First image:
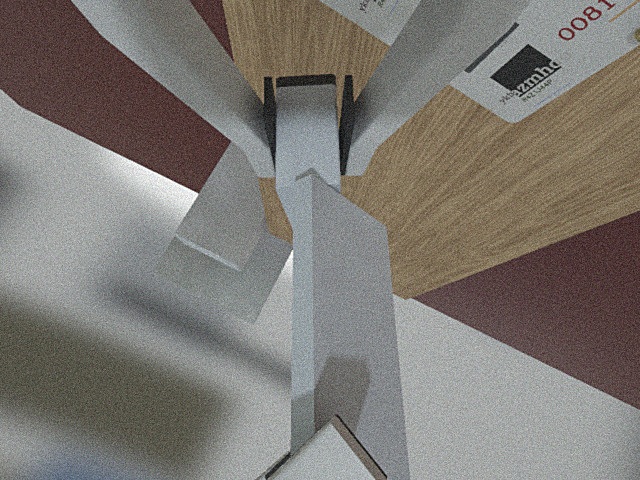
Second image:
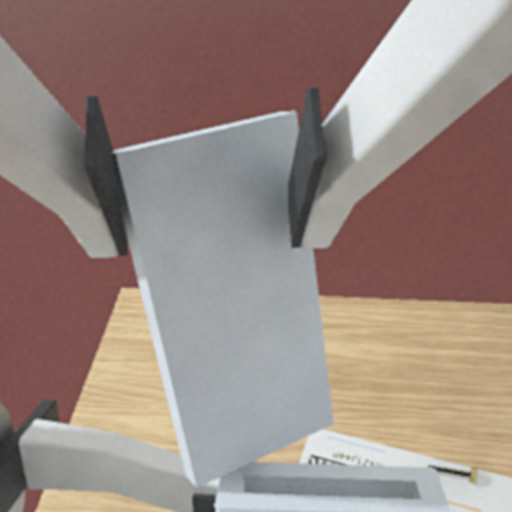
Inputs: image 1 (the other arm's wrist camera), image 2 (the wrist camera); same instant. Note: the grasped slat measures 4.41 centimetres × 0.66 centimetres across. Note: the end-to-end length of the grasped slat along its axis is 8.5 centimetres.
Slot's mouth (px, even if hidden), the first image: [314, 216]
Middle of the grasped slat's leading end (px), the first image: [345, 206]
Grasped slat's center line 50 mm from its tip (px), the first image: [353, 368]
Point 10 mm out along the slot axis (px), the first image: [314, 242]
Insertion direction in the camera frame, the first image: [-0.03, -0.97, 0.26]
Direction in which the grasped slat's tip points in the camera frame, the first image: [-0.02, -0.92, 0.39]
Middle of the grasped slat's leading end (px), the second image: [262, 449]
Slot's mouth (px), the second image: [329, 486]
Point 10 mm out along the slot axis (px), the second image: [330, 454]
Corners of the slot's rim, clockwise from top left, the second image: [243, 475], [416, 480], [421, 499], [241, 492]
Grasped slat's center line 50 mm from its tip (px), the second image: [231, 279]
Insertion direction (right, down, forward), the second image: [0.04, 0.90, 0.42]
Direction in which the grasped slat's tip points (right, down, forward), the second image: [0.18, 0.90, 0.41]
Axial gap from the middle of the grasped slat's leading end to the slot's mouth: 3 mm
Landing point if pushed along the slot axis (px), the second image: [262, 459]
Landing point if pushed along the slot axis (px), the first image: [344, 197]
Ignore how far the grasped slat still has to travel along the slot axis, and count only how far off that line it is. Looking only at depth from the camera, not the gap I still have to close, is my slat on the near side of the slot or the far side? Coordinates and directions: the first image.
It's on the near side.
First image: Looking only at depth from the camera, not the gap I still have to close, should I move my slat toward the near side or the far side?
Toward the far side.
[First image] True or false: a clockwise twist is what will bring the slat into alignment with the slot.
True
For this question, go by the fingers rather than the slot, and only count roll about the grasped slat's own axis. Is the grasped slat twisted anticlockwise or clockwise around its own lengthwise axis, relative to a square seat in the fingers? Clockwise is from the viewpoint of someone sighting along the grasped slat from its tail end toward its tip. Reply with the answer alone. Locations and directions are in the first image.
Anticlockwise
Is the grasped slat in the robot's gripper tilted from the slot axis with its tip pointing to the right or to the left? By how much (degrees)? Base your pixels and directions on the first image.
0 deg
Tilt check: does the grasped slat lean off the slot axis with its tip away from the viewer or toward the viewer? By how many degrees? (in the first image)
Away, 8 deg
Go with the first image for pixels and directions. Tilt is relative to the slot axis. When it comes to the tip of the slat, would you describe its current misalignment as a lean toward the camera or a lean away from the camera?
Away
